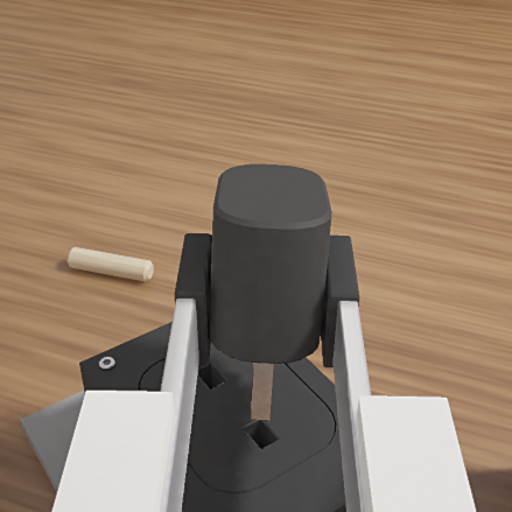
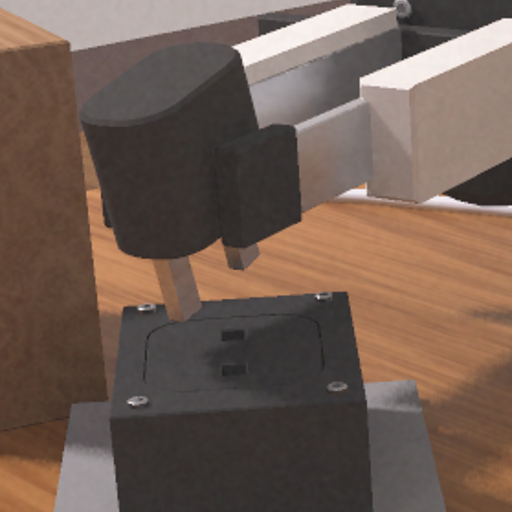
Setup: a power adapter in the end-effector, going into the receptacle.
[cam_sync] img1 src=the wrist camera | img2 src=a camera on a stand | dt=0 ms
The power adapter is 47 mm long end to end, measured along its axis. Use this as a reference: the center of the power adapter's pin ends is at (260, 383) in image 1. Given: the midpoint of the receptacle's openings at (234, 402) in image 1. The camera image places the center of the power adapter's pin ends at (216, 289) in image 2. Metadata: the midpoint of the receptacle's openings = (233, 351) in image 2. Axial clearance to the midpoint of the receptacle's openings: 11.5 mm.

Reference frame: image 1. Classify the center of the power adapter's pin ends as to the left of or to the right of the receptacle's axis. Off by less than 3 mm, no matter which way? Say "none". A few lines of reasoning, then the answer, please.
Leading end at (260, 383), receptacle at (234, 402)
Gap along the axis ≈ 11.5 mm
Pushed straight in, it lands at (259, 416)
Its miss has a component of 25.4 px to the right
Scale that way ≈ 4.13 px/mm
Offset = 25.4 / 4.13 = 6.2 mm
Final answer: right
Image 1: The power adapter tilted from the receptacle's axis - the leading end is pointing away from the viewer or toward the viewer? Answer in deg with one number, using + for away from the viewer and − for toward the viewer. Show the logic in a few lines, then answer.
Leading end at (260, 383)
30 mm back along its center line: (267, 265)
If it were straight, that would be at (263, 283)
The difference has a component of 20.2 px away from the viewer
At about 2.99 px/mm, that's 20.2 / 2.99 = 6.8 mm
Its top leans asin(6.8 / 30) = 13° that way, so its leading end points toward the viewer
Final answer: -13
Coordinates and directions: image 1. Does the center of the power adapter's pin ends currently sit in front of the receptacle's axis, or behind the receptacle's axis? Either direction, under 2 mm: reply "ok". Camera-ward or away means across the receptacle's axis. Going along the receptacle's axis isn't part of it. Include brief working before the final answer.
Image 1: leading end at (260, 383), receptacle at (234, 402)
Image 2: leading end at (216, 289), receptacle at (233, 351)
Let g be the gap along the axis, d the offset away from image 1's camera, and s the offset to the right in image 1
s ≈ 6.2 mm
In image 1 it looks 4.4 mm out along the axis: 0.66 g + 0.75 d - 0.02 s = 4.4
In image 2 it looks 13.1 mm out along the axis: 0.95 g - 0.26 d + 0.19 s = 13.1
Solving: g = 11.4 mm, d = -4.0 mm
Final answer: in front
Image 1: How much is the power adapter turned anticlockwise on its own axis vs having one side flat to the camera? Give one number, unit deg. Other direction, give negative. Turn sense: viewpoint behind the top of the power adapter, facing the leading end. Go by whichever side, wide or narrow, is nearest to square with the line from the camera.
2
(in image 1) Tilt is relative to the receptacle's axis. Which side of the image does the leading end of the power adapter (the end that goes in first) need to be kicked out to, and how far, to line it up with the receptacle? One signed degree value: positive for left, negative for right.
-2°
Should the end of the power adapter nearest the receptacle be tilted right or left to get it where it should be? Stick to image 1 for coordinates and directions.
right
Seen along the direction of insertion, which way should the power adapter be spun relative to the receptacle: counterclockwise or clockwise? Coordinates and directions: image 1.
It should be spun counterclockwise.
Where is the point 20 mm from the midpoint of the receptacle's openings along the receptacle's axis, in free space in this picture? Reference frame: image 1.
(234, 343)
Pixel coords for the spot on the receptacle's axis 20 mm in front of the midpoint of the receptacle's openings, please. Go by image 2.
(226, 258)
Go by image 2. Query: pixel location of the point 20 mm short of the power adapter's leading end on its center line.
(193, 203)
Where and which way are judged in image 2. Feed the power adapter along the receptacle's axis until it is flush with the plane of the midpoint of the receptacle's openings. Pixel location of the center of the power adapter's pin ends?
(220, 341)
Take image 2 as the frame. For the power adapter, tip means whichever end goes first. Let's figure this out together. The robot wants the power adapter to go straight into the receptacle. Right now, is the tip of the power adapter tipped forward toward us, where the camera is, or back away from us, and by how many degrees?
Back away from us, 9 degrees.
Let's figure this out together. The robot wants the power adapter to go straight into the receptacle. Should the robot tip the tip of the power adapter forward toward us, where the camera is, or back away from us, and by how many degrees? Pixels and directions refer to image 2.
Forward toward us, 9 degrees.
